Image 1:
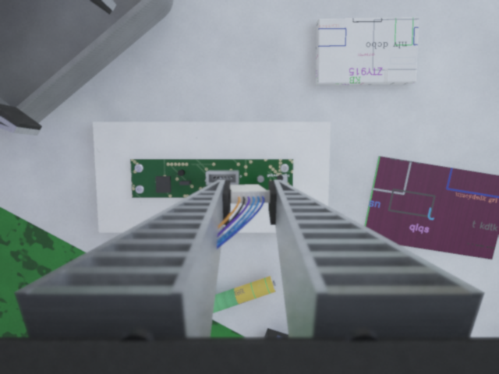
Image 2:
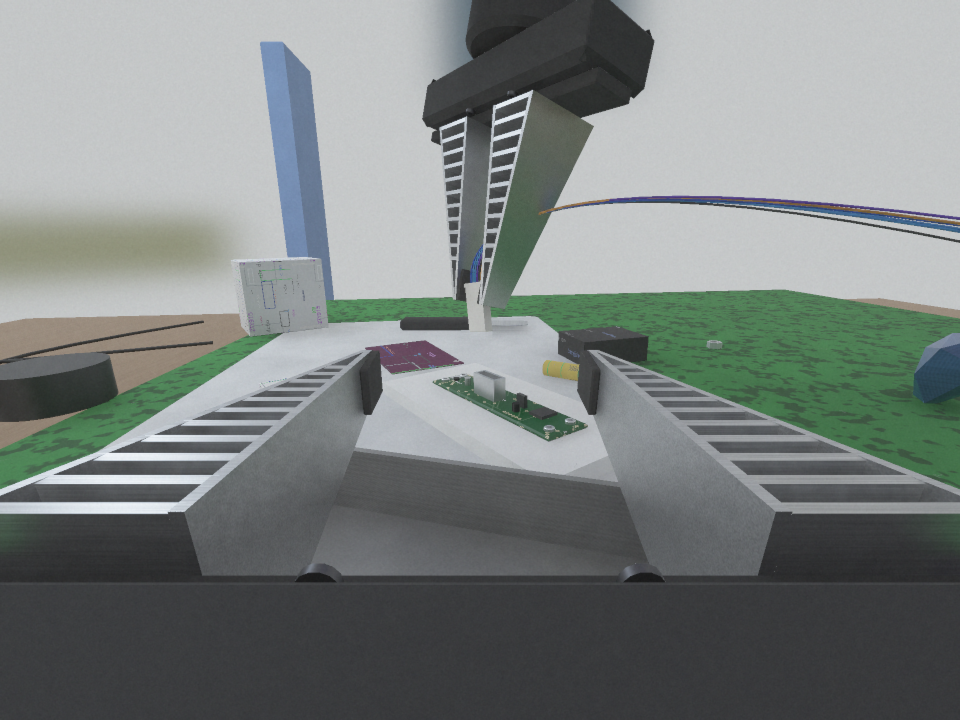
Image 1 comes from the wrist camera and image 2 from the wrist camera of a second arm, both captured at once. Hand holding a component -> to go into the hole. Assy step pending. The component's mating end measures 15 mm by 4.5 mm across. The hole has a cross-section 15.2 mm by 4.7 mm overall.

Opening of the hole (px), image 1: (222, 178)
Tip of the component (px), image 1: (243, 189)
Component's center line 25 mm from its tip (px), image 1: (250, 197)
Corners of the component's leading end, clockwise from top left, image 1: (227, 185), (257, 184), (257, 193), (228, 194)
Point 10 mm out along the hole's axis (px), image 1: (220, 180)
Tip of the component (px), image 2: (480, 331)
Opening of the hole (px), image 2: (489, 375)
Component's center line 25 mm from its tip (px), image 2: (476, 283)
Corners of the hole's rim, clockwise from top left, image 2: (477, 372), (484, 370), (501, 377), (494, 379)
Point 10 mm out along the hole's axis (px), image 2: (488, 356)
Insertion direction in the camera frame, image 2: [0.02, 0.96, 0.27]
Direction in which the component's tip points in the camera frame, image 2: [0.09, 0.99, 0.14]
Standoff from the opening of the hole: 20.5 mm
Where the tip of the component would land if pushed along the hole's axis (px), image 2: (481, 368)
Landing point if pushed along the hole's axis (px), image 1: (243, 184)
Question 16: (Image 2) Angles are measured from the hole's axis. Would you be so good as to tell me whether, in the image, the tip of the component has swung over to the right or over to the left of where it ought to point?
It has swung 4° over to the right.
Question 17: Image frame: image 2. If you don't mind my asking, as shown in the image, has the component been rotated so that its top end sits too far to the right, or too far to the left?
Its top end sits 4° too far to the left.
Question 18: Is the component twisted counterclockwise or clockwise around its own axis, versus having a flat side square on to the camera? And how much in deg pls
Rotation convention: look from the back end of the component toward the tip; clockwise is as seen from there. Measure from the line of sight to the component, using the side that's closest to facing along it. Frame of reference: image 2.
Counterclockwise, 34°
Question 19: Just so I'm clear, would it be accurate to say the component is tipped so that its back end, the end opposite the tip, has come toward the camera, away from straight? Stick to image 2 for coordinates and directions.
No
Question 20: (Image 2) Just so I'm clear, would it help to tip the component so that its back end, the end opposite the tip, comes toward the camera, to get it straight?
Yes
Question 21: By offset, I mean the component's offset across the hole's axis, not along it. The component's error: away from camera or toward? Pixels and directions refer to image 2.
Away from the camera.
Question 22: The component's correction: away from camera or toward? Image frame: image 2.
Toward the camera.
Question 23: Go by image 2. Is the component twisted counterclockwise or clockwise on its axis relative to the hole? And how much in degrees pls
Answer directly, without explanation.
0°
